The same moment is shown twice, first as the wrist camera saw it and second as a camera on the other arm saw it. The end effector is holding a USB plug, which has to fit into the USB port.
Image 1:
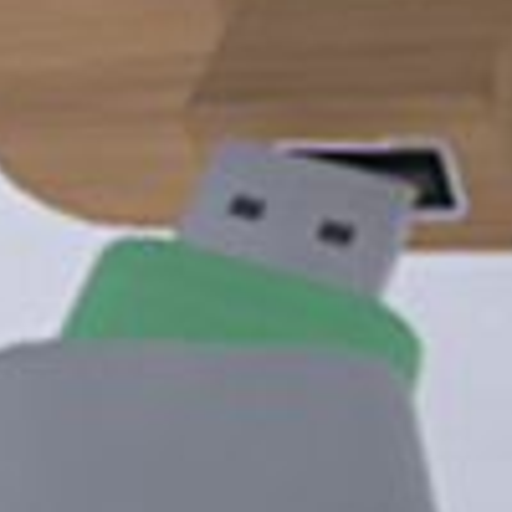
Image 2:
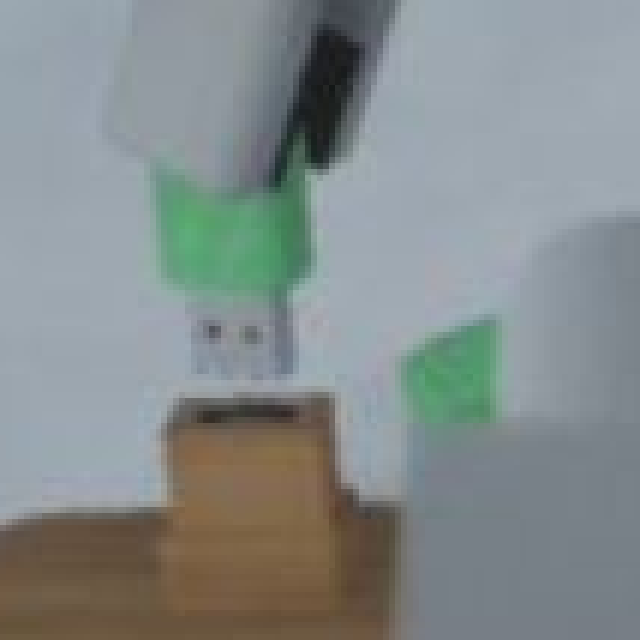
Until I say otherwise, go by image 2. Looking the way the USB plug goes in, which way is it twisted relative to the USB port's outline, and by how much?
Clockwise, 21°

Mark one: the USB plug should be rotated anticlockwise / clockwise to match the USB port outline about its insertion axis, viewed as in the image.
anticlockwise

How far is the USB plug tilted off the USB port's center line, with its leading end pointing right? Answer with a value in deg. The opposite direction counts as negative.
0

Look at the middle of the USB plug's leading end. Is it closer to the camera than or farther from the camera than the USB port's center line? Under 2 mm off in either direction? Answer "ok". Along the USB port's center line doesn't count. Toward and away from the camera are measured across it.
Farther

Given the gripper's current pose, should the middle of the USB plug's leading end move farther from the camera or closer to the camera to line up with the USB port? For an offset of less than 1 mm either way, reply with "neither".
Closer
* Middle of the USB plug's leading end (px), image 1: (314, 184)
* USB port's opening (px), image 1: (350, 180)
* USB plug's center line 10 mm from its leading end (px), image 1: (265, 298)
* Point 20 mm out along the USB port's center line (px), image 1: (255, 411)
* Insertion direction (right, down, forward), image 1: [0.40, -0.63, 0.66]
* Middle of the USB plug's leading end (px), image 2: (246, 372)
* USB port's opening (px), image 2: (248, 413)
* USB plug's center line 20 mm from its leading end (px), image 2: (231, 212)
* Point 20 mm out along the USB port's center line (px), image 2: (232, 253)
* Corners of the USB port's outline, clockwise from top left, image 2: (200, 407), (302, 403), (297, 418), (193, 422)
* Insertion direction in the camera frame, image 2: [0.06, 0.91, 0.41]
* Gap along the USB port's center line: 4.1 mm
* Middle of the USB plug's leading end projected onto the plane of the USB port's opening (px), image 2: (249, 404)
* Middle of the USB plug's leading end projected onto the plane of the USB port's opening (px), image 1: (332, 140)

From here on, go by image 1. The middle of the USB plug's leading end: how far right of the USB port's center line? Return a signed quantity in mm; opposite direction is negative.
-1.9
